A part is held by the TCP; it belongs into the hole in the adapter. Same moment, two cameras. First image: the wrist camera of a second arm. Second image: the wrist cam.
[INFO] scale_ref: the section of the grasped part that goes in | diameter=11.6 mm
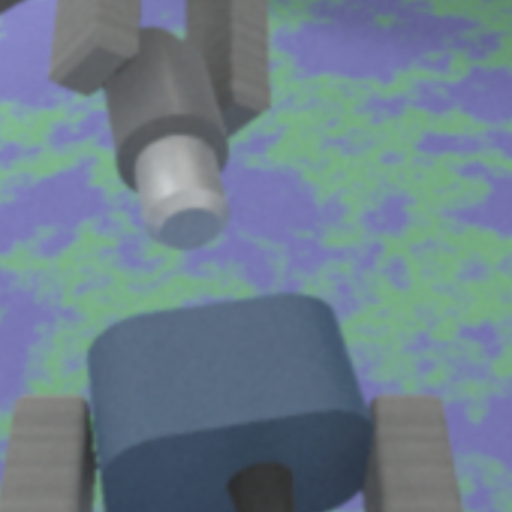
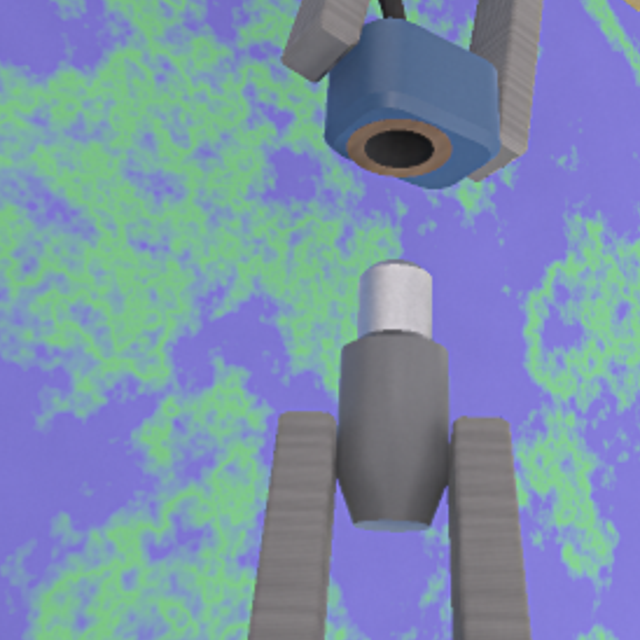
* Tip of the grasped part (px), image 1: [190, 229]
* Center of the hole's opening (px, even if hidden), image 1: [229, 352]
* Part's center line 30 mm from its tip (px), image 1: [156, 87]
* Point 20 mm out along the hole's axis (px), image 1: [199, 228]
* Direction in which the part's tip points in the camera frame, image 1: [0.19, 0.66, -0.73]
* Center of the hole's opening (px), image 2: [399, 149]
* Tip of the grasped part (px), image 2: [395, 270]
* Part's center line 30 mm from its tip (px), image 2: [392, 461]
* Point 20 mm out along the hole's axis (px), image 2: [396, 255]
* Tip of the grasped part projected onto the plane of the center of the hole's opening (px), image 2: [398, 155]
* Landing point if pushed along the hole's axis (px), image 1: [220, 362]
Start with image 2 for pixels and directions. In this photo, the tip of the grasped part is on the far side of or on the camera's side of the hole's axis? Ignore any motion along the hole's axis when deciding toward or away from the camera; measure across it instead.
Far side
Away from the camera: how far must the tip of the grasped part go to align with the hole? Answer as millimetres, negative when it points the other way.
-1.9
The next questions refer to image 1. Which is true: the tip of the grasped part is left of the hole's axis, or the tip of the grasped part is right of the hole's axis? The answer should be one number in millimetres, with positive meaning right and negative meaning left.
-1.3
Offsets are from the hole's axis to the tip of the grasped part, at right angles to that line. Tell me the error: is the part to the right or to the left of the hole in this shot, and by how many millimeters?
To the left, 1.3 millimeters
